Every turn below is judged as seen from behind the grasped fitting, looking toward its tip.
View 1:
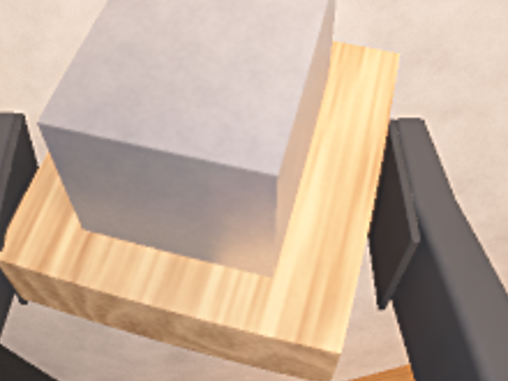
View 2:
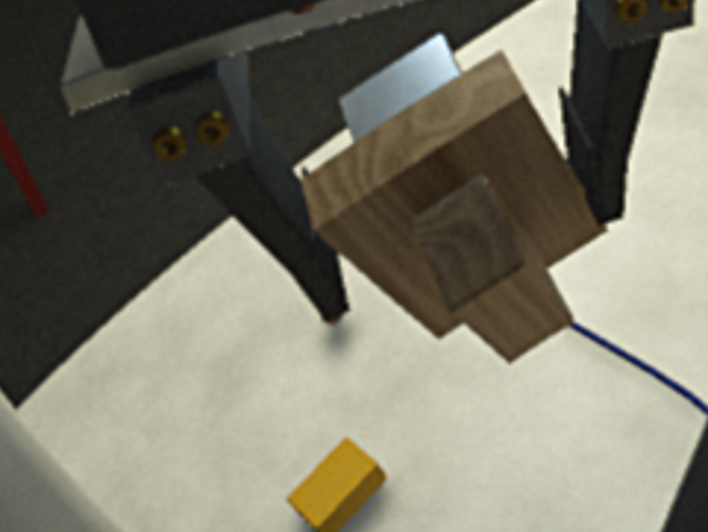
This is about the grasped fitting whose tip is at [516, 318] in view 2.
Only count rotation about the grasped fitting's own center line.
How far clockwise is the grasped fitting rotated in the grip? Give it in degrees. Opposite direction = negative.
16.7

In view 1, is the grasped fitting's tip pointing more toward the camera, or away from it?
Away
